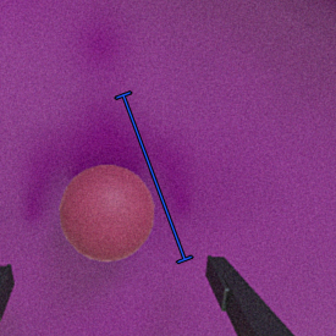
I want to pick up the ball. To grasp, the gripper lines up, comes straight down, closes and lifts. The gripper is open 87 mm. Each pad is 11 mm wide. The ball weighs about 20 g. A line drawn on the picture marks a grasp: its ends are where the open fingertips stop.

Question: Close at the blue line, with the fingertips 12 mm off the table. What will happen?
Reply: A finger catches its edge, and pushes it aside.
